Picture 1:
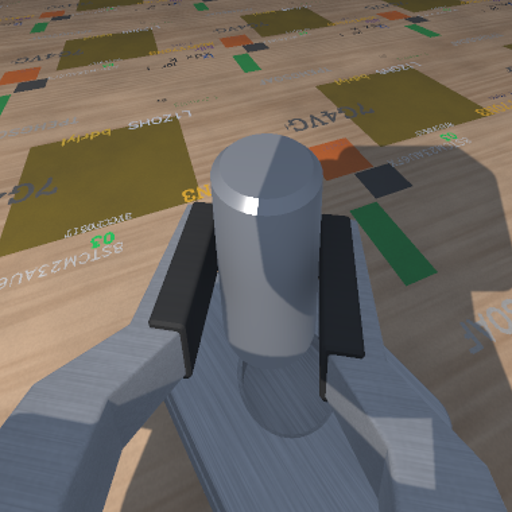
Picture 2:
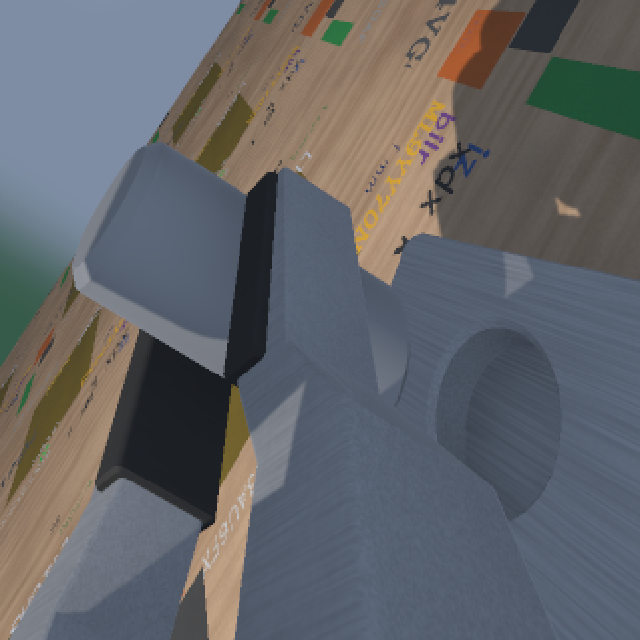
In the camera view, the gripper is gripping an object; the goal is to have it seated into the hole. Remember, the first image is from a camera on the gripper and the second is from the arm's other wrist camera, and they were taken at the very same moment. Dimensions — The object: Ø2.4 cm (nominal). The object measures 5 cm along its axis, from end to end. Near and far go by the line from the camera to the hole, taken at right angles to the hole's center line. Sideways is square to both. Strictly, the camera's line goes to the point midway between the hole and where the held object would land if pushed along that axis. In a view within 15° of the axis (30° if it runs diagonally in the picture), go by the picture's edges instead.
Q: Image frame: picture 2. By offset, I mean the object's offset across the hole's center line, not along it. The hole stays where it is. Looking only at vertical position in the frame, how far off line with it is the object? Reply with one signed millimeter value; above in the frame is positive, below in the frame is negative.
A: -3.7 mm
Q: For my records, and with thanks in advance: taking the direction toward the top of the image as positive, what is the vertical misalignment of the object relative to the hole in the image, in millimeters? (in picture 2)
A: -3.7 mm
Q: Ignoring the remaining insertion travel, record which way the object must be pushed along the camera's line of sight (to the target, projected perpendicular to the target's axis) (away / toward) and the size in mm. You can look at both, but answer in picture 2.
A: Toward, 3.0 mm
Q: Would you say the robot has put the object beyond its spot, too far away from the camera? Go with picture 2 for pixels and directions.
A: Yes
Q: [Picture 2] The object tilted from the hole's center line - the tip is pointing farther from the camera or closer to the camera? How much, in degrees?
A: 1 deg farther
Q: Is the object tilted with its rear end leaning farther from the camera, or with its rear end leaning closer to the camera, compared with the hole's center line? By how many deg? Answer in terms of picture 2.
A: 1 deg closer
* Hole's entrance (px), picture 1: (288, 368)
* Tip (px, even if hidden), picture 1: (269, 318)
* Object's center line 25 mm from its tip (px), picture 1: (267, 248)
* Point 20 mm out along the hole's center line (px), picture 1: (287, 319)
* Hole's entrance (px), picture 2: (486, 409)
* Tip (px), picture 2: (368, 363)
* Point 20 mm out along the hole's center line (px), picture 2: (388, 346)
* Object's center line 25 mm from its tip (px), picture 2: (242, 286)
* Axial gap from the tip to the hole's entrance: 20.4 mm
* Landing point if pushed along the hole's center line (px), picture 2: (467, 425)
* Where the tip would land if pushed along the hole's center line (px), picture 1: (271, 368)
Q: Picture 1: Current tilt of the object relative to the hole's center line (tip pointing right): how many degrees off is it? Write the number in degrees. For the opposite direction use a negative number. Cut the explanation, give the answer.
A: -1
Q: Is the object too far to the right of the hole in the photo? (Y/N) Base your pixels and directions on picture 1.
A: N
